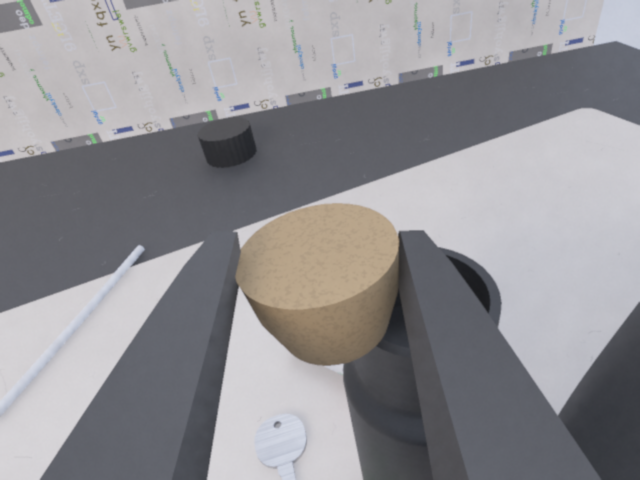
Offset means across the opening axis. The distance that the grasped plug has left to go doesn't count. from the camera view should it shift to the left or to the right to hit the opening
to the right
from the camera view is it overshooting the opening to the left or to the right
to the left
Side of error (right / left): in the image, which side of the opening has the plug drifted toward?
Left
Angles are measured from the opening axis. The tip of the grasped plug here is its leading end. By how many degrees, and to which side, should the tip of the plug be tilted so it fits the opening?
3° to the left
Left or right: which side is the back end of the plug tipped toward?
Left
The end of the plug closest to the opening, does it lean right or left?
It leans right.
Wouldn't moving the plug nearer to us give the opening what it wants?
No
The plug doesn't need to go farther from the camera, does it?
Yes, it does.
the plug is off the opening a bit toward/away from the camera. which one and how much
toward, 9.1 mm
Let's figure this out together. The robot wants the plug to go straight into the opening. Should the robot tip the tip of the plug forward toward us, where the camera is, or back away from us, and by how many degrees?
Back away from us, 3 degrees.
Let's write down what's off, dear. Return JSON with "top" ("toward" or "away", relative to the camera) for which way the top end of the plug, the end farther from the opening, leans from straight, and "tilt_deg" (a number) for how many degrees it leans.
{"top": "away", "tilt_deg": 3}
